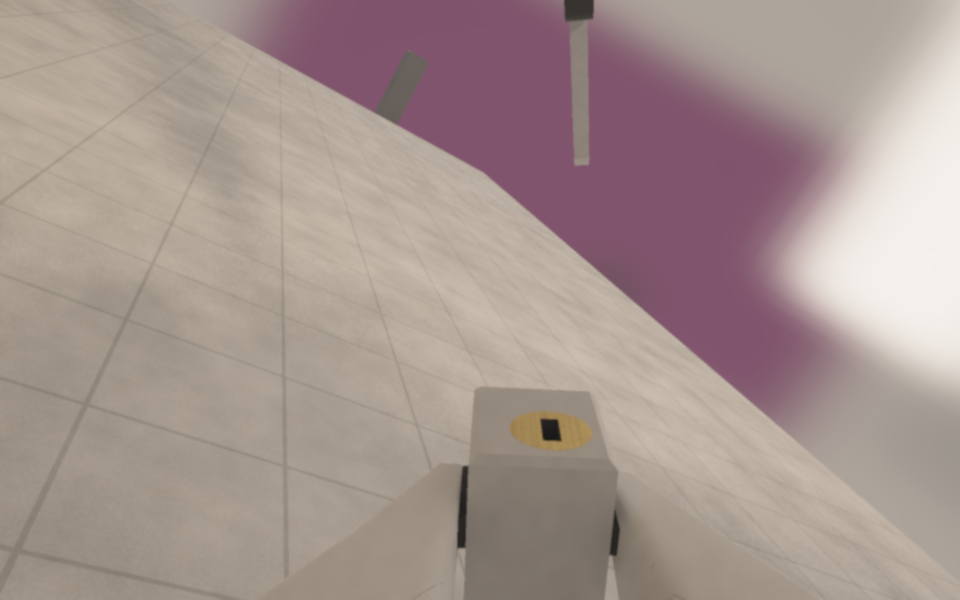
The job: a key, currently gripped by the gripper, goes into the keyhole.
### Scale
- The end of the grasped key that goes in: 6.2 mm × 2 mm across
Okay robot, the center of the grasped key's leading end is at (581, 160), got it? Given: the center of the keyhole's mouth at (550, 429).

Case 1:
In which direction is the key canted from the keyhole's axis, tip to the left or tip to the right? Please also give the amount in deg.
4.8 deg right
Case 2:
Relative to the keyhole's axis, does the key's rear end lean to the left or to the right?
Left
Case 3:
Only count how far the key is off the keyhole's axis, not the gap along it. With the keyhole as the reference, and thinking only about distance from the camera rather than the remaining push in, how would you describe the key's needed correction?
Closer to the camera
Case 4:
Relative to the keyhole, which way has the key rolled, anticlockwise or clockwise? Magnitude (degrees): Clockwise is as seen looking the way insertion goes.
3.6 deg clockwise
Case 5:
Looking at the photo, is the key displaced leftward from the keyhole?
No
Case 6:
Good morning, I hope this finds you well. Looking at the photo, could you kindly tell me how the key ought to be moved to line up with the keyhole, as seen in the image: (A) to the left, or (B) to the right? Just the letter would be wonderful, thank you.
A
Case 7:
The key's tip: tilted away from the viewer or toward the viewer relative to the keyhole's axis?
Away
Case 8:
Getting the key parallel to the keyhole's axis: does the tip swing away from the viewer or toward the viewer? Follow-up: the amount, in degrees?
34.3 deg toward
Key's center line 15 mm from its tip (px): (579, 66)
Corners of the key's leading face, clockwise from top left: (574, 156), (588, 155), (588, 164), (574, 165)
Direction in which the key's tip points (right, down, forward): [0.13, 0.63, 0.77]
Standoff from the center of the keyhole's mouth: 39 mm
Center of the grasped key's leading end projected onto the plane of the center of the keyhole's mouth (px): (561, 413)
